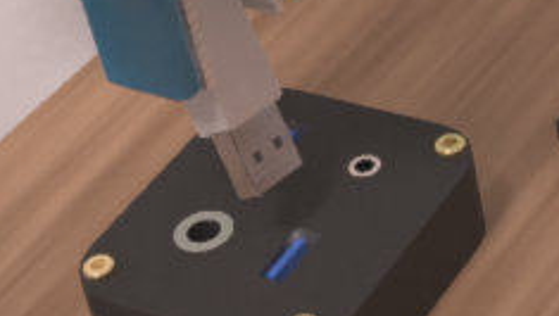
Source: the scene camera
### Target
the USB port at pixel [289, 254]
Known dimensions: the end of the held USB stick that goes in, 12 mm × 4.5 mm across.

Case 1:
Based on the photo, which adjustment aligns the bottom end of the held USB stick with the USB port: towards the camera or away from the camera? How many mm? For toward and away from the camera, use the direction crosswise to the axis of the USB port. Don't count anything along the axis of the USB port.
6.3 mm towards
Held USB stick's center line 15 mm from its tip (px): (235, 100)
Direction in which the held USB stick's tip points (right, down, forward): [0.39, 0.91, 0.15]
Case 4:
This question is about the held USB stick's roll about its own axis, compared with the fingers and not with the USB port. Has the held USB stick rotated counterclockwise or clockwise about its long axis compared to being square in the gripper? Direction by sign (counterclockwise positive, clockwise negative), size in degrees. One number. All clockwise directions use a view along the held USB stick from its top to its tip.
4
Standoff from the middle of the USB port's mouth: 10.5 mm
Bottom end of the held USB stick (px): (272, 182)
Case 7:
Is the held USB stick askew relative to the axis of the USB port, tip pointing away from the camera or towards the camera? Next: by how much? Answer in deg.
26° towards
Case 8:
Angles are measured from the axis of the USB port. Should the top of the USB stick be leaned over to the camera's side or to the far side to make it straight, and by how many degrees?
To the camera's side, 26 degrees.
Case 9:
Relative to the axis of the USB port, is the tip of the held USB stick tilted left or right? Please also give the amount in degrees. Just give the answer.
11° right
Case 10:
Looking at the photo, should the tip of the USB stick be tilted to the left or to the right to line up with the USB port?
To the left.
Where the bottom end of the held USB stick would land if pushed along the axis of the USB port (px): (284, 231)
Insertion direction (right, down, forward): [0.11, 0.84, 0.54]
